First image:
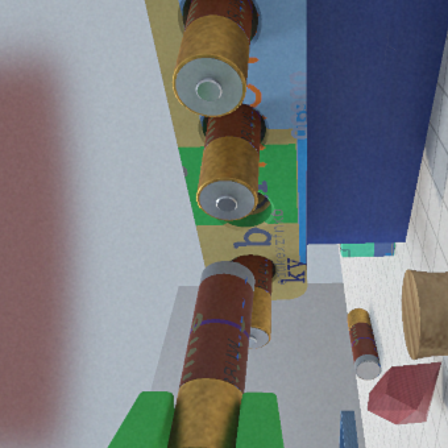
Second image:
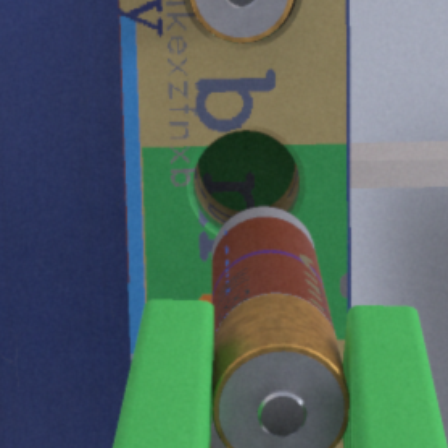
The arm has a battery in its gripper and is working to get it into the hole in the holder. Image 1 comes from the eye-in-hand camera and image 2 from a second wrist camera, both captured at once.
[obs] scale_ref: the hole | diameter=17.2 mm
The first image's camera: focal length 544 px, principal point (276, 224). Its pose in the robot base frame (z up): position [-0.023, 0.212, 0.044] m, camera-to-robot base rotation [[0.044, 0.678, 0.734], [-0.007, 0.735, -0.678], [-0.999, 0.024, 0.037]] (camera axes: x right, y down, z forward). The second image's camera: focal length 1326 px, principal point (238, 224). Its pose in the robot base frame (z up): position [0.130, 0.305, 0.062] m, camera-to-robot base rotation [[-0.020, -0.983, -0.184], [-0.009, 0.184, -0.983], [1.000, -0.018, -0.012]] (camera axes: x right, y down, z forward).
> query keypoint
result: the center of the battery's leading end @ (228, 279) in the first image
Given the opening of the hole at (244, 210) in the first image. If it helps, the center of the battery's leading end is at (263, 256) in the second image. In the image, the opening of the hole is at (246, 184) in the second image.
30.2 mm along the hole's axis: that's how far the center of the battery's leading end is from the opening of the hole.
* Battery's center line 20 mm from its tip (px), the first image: (219, 340)
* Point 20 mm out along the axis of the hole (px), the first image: (240, 261)
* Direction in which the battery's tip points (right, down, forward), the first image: [0.04, -0.66, 0.75]
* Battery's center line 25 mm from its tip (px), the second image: (271, 321)
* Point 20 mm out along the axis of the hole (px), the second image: (245, 206)
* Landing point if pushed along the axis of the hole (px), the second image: (261, 216)
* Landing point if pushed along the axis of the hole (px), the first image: (234, 198)

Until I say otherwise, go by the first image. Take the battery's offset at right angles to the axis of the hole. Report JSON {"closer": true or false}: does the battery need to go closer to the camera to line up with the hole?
{"closer": false}

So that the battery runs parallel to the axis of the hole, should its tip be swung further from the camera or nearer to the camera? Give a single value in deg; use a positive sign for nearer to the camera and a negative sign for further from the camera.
6

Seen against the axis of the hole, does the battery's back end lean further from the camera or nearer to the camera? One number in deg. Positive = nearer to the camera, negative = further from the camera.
6

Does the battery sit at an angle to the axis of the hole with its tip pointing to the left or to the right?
Right

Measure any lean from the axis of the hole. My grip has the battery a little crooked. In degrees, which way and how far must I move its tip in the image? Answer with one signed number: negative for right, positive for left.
2°
